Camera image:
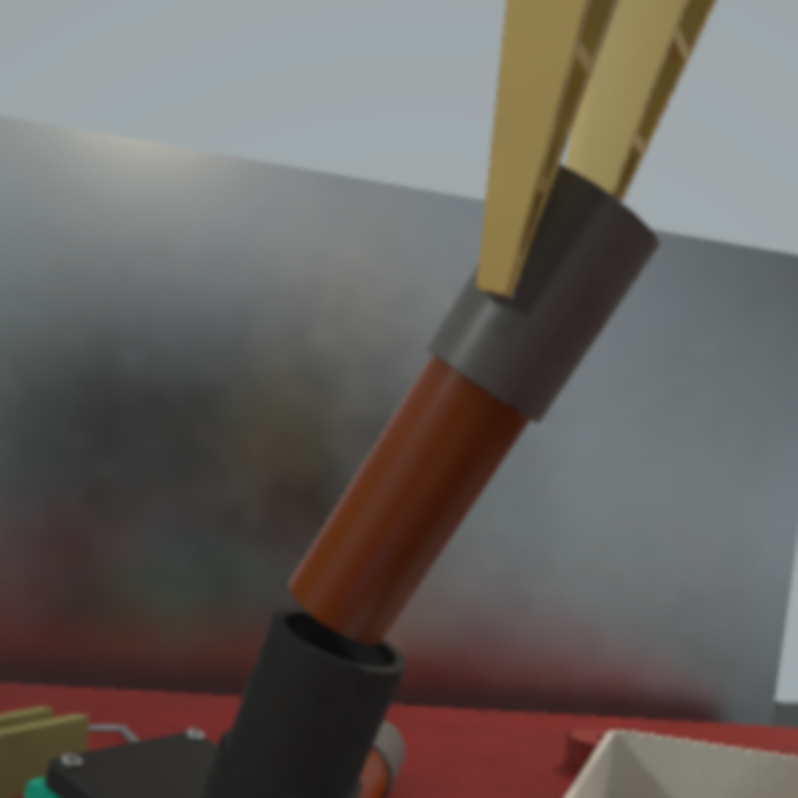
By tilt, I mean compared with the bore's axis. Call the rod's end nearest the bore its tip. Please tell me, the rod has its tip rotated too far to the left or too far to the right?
Too far to the left.
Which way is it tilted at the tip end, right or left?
left
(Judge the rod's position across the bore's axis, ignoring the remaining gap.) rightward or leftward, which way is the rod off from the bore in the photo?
leftward
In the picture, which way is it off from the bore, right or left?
left
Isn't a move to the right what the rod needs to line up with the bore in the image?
Yes
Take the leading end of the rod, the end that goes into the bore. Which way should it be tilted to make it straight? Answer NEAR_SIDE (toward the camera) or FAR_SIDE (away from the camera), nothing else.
NEAR_SIDE
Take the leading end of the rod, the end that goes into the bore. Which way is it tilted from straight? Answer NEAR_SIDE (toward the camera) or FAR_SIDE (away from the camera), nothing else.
FAR_SIDE
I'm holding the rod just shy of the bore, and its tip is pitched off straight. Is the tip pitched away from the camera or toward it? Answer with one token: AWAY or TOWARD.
AWAY
